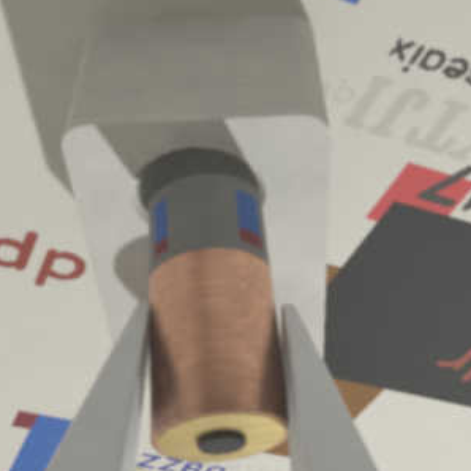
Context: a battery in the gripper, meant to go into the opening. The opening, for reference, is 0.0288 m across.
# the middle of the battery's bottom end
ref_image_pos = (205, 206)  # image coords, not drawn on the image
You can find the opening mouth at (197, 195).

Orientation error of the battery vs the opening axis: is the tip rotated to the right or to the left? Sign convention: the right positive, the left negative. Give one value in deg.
-5

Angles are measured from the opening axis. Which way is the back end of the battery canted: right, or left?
It's canted right.

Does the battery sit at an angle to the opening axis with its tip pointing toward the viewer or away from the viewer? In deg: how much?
toward, 7°

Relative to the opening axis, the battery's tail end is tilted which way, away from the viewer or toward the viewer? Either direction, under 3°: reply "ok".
away

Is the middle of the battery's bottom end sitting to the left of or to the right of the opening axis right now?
right

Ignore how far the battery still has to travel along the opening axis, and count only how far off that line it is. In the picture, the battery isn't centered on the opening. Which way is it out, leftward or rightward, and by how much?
Rightward, 1.7 mm
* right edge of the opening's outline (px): (259, 196)
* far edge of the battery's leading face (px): (203, 236)
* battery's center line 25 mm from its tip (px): (212, 309)
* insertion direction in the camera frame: [-0.02, -0.60, 0.80]
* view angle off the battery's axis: 56°
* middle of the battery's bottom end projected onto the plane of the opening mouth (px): (205, 193)
